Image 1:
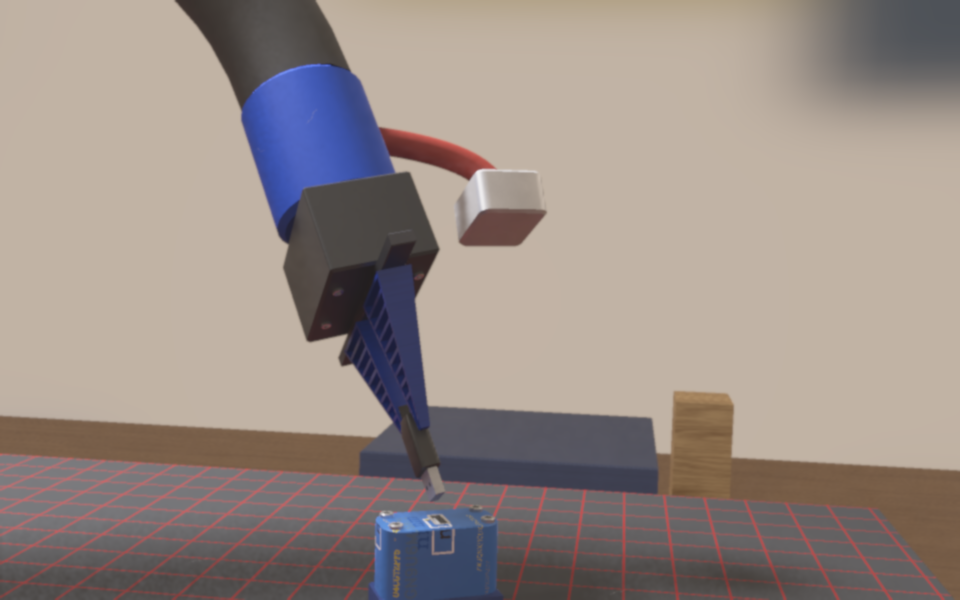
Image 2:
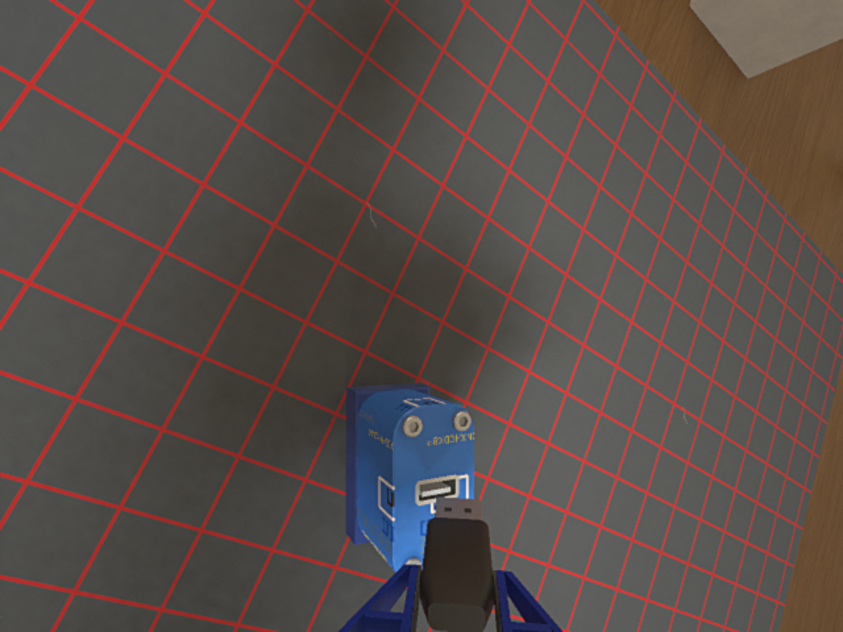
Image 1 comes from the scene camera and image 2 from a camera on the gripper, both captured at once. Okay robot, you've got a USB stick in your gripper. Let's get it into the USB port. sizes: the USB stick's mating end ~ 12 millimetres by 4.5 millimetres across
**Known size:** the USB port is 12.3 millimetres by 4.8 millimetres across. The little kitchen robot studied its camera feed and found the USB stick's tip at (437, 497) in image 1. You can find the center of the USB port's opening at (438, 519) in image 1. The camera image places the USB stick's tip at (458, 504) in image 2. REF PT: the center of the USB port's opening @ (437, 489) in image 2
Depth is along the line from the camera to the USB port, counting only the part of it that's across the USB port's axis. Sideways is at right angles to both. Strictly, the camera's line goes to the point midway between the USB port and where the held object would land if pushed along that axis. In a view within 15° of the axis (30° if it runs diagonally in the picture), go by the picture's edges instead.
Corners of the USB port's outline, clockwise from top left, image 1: (429, 515), (439, 515), (448, 523), (437, 523)
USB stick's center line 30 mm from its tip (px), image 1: (415, 433)
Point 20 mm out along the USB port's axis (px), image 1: (439, 473)
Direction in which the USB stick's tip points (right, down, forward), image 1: [0.34, 0.87, -0.35]
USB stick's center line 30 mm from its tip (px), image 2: (456, 588)
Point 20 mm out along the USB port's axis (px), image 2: (475, 515)
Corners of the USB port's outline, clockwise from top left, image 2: (419, 484), (455, 478), (455, 494), (419, 501)
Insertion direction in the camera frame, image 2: [-0.44, 0.01, 0.90]
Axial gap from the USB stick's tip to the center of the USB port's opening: 10 mm
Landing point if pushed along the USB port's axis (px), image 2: (440, 492)
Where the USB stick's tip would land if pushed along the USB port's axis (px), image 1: (437, 520)
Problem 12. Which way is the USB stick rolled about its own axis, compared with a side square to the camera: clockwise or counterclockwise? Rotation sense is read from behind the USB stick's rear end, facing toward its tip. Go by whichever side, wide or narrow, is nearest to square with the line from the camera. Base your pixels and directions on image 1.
Counterclockwise
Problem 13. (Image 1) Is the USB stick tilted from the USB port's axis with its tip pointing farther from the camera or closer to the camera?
Closer
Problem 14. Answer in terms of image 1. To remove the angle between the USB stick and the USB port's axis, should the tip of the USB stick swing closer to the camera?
No
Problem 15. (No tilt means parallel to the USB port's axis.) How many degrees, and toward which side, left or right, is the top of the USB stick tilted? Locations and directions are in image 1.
20.6 degrees, left
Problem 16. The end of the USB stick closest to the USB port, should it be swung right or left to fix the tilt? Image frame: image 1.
It should be swung left.
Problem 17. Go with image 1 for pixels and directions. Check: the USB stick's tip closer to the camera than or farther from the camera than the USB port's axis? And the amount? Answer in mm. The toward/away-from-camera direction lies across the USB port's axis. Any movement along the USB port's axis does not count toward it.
Closer, 1 mm
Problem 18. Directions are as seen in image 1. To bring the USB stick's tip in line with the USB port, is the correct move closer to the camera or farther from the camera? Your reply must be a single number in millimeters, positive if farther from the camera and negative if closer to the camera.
1
